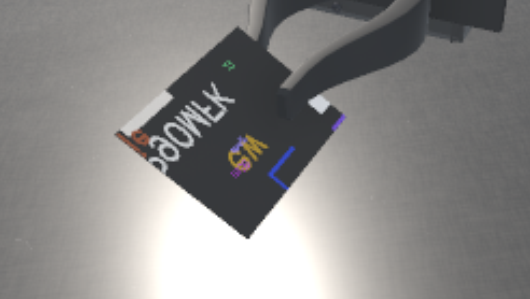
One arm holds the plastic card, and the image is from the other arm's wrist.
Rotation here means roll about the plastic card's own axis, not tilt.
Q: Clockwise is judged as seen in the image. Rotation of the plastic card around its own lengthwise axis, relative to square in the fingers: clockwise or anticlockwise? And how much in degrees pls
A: Clockwise, 31°

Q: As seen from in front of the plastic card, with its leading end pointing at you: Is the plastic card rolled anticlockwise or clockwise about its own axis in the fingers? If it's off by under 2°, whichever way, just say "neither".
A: Clockwise
